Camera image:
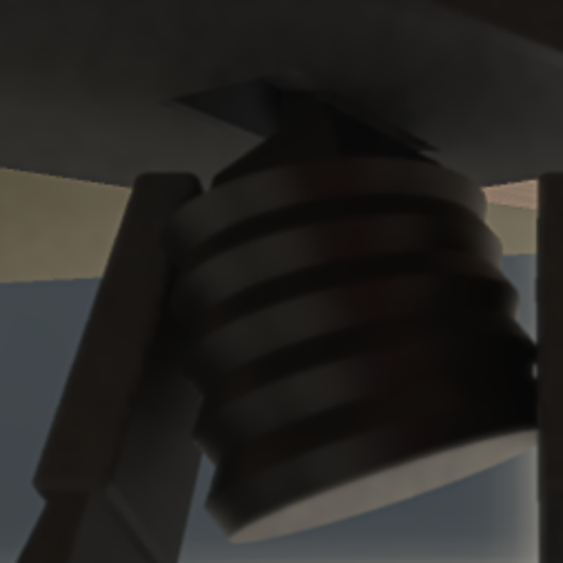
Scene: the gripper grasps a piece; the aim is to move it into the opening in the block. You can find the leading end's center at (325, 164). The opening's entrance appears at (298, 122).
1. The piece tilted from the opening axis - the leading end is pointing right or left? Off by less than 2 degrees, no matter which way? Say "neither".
left

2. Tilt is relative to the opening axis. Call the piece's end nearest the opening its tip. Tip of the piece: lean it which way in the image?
Right

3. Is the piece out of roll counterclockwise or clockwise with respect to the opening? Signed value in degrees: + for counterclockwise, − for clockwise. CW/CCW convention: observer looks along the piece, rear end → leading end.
0.1

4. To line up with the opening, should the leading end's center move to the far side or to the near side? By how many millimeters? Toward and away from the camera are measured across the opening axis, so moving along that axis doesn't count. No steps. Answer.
4 mm to the far side
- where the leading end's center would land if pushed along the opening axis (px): (329, 115)
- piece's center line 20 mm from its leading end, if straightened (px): (308, 370)
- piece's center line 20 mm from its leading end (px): (376, 355)
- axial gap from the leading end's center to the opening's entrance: 5 mm

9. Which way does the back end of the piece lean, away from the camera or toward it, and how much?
Toward the camera, 10.8 degrees.

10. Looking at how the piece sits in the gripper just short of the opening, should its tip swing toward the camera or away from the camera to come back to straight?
Its tip should swing 10.8° toward the camera.
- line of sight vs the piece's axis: 69.1 degrees
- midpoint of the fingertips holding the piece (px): (379, 233)
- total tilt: 20.8 degrees
